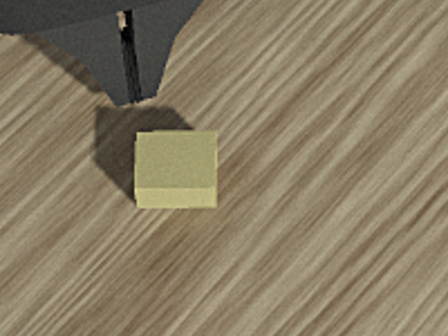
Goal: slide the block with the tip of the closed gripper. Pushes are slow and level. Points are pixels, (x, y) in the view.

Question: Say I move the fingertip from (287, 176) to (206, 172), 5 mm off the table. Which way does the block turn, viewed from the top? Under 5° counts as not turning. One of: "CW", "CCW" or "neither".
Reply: neither
